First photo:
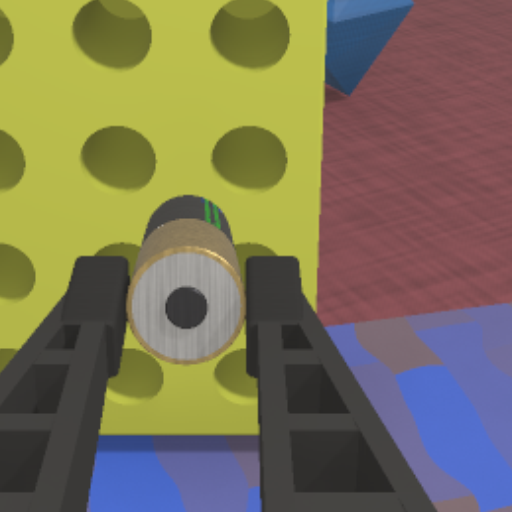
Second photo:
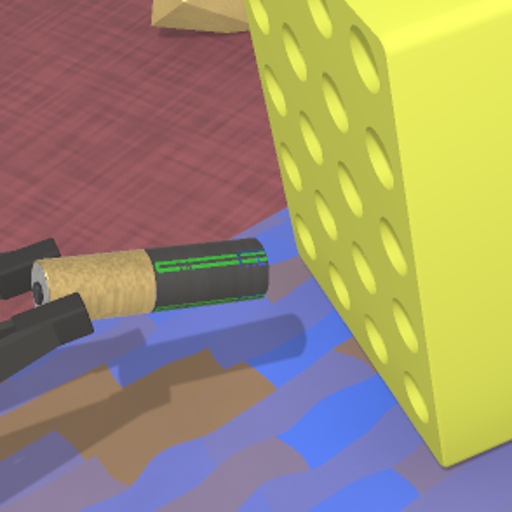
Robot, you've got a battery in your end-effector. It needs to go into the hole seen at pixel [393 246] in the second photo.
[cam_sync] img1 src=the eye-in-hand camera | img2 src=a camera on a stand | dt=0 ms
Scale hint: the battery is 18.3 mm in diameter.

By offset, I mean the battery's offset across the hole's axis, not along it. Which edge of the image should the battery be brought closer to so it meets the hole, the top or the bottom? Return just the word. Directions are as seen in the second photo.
bottom

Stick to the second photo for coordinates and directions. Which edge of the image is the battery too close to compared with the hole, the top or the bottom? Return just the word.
top

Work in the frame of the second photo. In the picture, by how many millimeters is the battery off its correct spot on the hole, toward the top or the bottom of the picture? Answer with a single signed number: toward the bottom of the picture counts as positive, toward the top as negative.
-8.5 mm

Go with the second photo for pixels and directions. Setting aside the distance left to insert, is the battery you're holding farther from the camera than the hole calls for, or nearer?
Farther

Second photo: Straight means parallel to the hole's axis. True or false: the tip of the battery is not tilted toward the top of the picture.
True

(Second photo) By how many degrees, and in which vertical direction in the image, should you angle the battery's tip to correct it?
13° up

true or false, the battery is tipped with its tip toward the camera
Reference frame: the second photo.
false

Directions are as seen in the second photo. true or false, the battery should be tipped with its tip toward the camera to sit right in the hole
true
